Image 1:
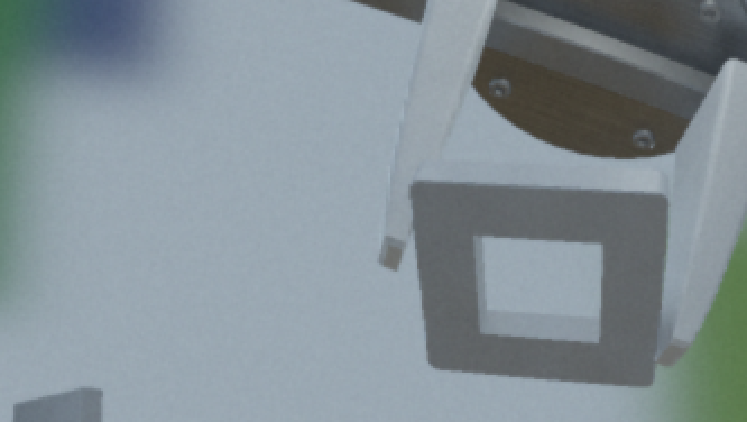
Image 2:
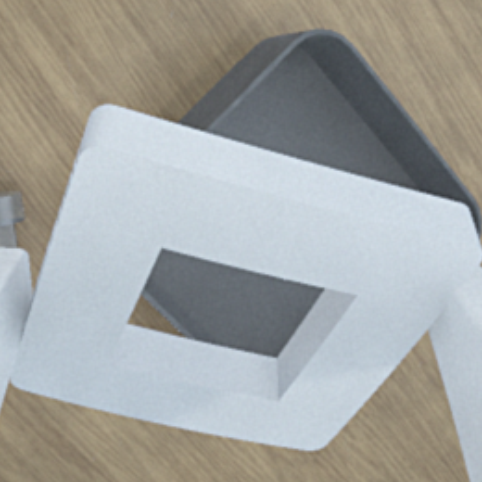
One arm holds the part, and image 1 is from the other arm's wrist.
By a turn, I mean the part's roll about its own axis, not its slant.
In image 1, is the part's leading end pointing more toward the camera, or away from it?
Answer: toward
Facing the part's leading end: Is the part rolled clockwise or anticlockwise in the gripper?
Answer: anticlockwise
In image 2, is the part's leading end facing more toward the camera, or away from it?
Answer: away
